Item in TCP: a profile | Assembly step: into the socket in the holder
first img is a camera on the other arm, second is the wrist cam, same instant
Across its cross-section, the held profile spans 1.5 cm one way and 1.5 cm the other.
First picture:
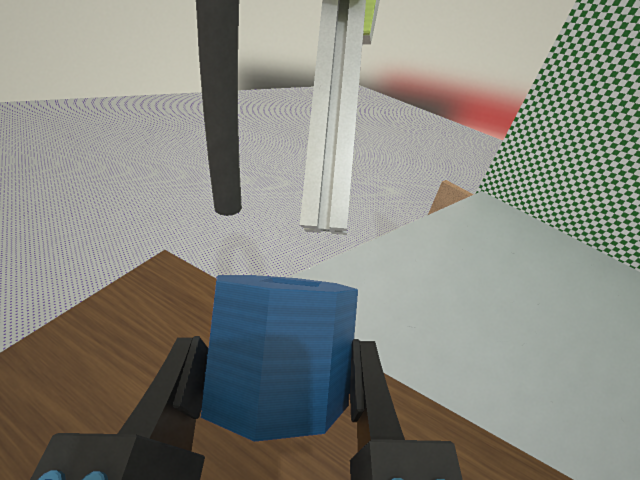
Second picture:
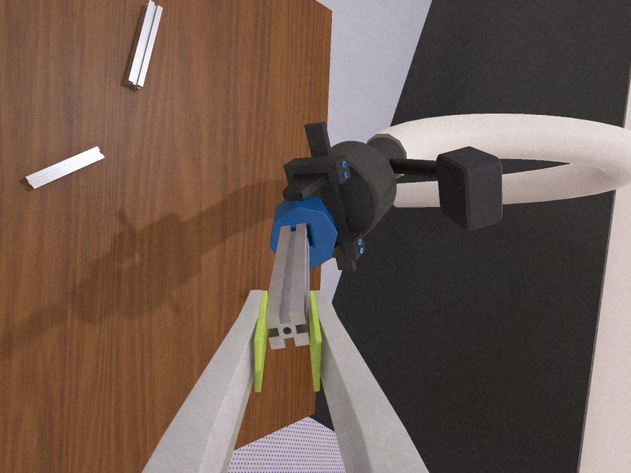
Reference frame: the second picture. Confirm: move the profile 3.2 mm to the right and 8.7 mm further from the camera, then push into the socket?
No. Tilt the profile's back end 2° to the right, pivoting on its tip. Then make that move, and slide it straight in.
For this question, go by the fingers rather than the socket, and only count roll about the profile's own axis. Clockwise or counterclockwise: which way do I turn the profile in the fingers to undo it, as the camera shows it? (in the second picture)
clockwise
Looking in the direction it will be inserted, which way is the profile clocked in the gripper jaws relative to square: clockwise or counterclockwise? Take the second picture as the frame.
Counterclockwise
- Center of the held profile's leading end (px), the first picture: (324, 230)
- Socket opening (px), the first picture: (292, 282)
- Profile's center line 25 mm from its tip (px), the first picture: (331, 159)
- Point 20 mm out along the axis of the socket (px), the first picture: (298, 222)
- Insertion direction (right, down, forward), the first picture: [-0.09, 0.99, -0.07]
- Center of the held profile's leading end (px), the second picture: (295, 236)
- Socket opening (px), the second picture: (300, 238)
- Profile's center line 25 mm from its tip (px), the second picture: (293, 252)
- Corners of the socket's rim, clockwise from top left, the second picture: (286, 229), (309, 225), (313, 246), (291, 250)
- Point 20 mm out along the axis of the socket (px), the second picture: (301, 249)
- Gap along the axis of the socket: 18.3 mm
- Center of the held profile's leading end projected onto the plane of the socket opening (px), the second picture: (294, 226)
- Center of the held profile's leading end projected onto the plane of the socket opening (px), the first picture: (319, 284)
